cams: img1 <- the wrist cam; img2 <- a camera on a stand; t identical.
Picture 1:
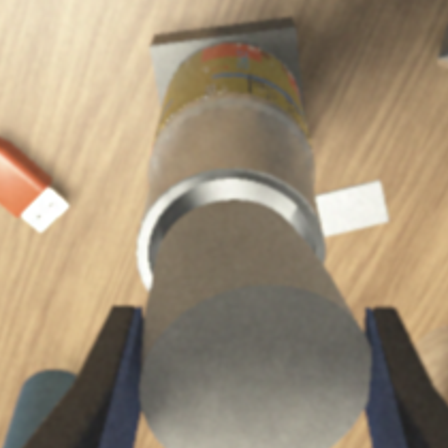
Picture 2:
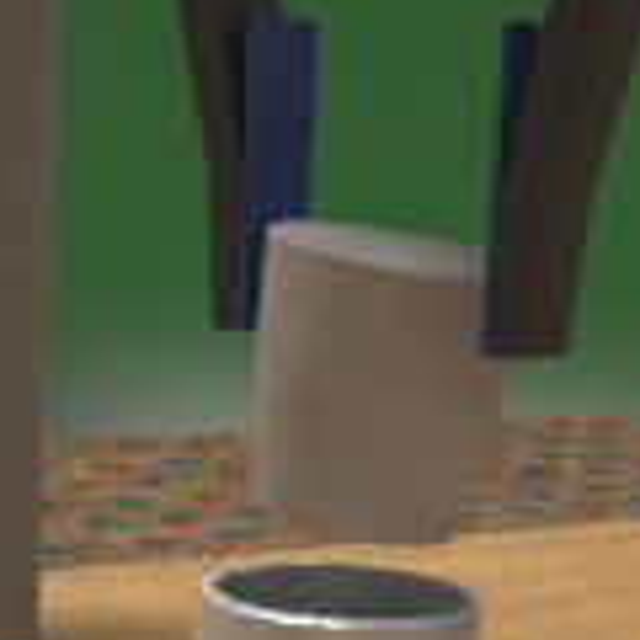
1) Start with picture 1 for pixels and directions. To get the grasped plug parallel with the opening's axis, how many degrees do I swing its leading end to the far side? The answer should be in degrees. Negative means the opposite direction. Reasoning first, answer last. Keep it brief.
Leading end at (230, 266)
30 mm back along its center line: (253, 363)
If it were straight, that would be at (230, 364)
The difference has a component of 0.2 px to the far side
At about 5.35 px/mm, that's 0.2 / 5.35 = 0.0 mm
Its back end leans asin(0.0 / 30) = 0° that way
Answer: 0
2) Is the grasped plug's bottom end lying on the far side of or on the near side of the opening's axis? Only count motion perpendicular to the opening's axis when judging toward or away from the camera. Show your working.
Picture 1: leading end at (230, 266), opening at (231, 256)
Picture 2: leading end at (356, 515), opening at (339, 591)
Let g be the gap along the axis, d the offset away from picture 1's camera, and s the offset to the right in picture 1
s ≈ -0.1 mm
In picture 1 it looks 1.8 mm out along the axis: 0.49 g + 0.87 d = 1.8
In picture 2 it looks 10.2 mm out along the axis: 0.98 g - 0.18 d - 0.11 s = 10.2
Solving: g = 9.8 mm, d = -3.4 mm
Answer: Near side
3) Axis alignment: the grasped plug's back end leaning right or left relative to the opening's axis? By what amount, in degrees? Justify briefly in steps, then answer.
Leading end at (230, 266)
30 mm back along its center line: (253, 363)
If it were straight, that would be at (230, 364)
The difference has a component of 23.2 px right
At about 6.52 px/mm, that's 23.2 / 6.52 = 3.6 mm
Its back end leans asin(3.6 / 30) = 7° that way, so its leading end points left
Answer: 7 degrees right
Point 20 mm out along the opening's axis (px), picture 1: (231, 311)
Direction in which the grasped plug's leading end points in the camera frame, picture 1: [-0.13, -0.41, 0.90]
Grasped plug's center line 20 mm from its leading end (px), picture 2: (381, 368)
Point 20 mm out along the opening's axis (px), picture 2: (348, 442)
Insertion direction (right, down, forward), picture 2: [-0.06, 0.95, 0.30]
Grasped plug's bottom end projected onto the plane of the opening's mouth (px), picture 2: (351, 587)
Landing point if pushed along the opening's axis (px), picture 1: (230, 241)
